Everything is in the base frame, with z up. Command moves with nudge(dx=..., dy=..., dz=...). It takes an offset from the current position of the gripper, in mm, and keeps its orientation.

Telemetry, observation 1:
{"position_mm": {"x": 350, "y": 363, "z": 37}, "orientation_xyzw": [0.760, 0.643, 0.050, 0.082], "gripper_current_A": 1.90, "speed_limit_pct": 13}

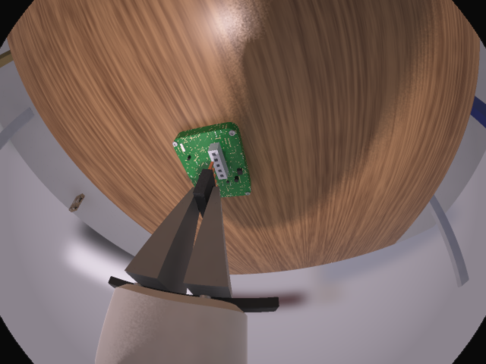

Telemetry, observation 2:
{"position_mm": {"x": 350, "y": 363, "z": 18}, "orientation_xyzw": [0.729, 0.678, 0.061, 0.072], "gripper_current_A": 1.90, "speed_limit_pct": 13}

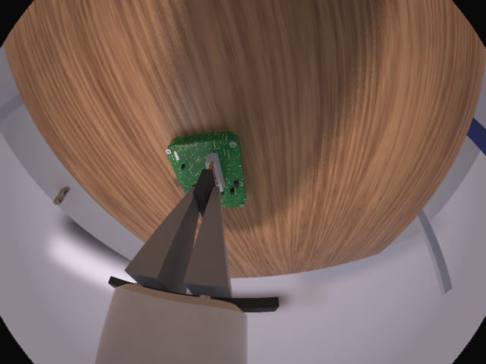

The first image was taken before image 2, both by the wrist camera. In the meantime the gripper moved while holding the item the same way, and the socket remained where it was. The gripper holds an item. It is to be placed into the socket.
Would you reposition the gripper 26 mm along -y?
nudge(dx=0, dy=-26, dz=0)

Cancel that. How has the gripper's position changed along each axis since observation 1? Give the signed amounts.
{"x": 0, "y": 0, "z": -19}
